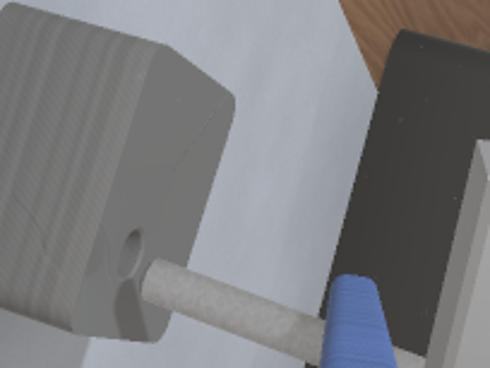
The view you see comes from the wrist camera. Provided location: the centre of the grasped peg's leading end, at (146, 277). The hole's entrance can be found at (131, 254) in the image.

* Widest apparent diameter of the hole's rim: 50 px
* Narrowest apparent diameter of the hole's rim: 20 px
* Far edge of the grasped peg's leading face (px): (151, 278)
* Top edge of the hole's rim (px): (139, 230)
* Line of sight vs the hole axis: 67 degrees
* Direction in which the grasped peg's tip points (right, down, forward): [-0.91, -0.35, 0.21]
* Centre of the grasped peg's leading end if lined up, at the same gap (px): (162, 264)
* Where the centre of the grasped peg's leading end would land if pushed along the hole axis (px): (115, 267)

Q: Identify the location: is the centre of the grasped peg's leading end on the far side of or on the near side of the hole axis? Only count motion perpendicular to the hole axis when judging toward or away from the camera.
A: Near side

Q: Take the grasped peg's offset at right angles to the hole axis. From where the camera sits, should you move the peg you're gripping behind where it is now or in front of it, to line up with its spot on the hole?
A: Behind

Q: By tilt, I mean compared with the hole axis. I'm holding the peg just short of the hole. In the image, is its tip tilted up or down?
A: Up

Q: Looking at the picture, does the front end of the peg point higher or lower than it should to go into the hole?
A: higher
